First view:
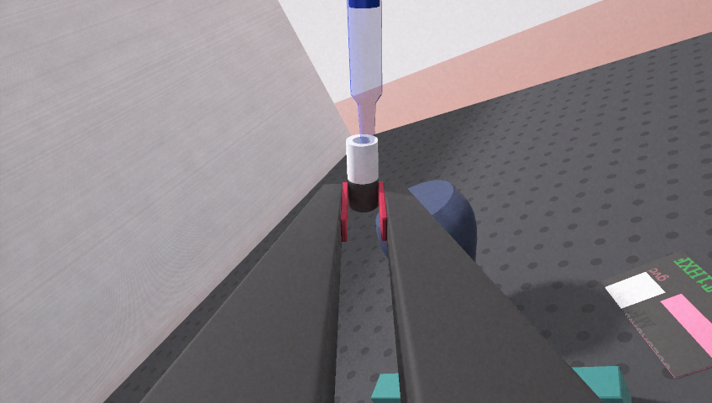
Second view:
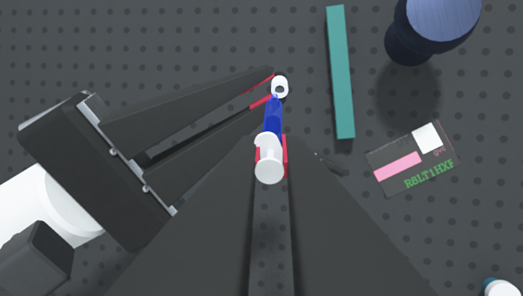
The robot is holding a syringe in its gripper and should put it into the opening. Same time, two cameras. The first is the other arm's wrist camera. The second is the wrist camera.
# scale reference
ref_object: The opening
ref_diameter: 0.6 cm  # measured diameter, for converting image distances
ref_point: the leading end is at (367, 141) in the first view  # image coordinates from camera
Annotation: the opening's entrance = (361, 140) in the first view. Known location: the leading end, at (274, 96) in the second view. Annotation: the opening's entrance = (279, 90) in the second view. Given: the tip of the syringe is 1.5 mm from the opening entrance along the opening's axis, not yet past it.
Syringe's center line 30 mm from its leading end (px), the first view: (365, 40)
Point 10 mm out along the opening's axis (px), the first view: (361, 109)
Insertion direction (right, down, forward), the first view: [0.02, 0.88, 0.48]
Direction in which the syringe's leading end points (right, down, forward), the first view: [0.03, 0.86, 0.50]
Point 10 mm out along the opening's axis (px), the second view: (279, 95)
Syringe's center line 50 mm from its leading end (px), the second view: (272, 132)
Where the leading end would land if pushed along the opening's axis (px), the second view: (274, 95)
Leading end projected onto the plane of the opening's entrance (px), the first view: (367, 145)
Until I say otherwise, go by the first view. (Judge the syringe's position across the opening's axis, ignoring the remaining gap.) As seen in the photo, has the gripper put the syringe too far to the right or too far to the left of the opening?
It has put it too far to the right.
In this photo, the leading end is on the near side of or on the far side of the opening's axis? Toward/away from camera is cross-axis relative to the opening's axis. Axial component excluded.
Near side
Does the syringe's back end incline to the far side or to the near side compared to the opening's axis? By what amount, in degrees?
Near side, 1 degree
